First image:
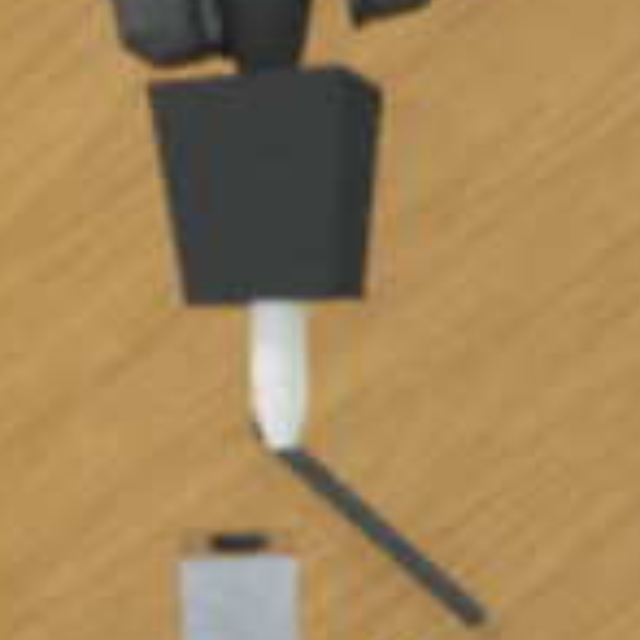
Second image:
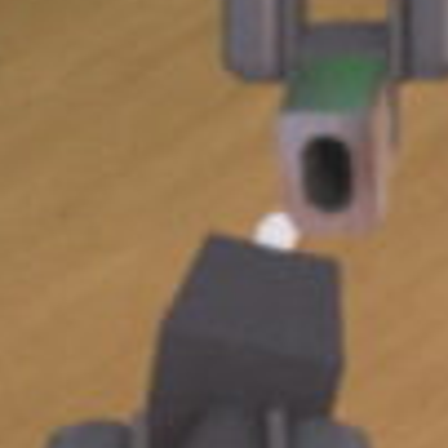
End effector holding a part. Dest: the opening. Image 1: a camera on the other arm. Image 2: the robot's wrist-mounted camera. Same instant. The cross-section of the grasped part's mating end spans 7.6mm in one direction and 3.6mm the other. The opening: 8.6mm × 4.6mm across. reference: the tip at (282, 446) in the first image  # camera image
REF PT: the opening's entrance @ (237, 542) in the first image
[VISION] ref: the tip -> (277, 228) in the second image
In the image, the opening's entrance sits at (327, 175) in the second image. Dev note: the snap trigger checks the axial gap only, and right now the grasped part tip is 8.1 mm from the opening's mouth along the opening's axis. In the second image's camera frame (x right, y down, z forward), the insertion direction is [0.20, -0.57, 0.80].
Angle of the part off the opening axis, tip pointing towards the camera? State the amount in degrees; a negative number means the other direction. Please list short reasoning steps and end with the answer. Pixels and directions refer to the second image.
If it were straight, the part would be seen about 31° from end-on
It's seen about 35° from end-on
Its rear end leans 35 - 31 = 4° further from the camera, so its tip points nearer to the camera
Answer: 4

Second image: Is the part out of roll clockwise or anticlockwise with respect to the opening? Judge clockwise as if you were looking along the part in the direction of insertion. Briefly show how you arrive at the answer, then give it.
Across its tip, its midline runs from (269, 226) to (286, 230)
Matched to the opening, that would run from (269, 228) to (286, 228)
So it's rolled about 15° clockwise
Answer: Clockwise

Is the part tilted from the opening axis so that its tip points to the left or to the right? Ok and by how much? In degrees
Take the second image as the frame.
Left, 3 degrees

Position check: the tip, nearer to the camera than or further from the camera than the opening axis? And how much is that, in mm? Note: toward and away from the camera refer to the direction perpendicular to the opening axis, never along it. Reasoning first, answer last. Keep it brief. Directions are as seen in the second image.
The second image: tip at (277, 228), opening at (327, 175)
The first image: tip at (282, 446), opening at (237, 542)
Let g be the gap along the axis, d the offset away from the second image's camera, and s the offset to the right in the second image
s ≈ -3.3 mm
In the second image it looks 6.5 mm out along the axis: 0.49 g + 0.87 d + 0.02 s = 6.5
In the first image it looks 8.3 mm out along the axis: 0.98 g + 0.18 d + 0.06 s = 8.3
Solving: g = 8.1 mm, d = 3.0 mm
Answer: Further, 3.0 mm
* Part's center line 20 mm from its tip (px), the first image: (273, 209)
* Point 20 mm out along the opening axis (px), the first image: (232, 309)
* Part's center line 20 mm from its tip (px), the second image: (251, 350)
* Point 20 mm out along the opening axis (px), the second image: (299, 275)
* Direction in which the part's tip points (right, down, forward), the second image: [0.17, -0.63, 0.76]
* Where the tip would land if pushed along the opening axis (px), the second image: (289, 189)
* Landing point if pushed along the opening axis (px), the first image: (283, 538)
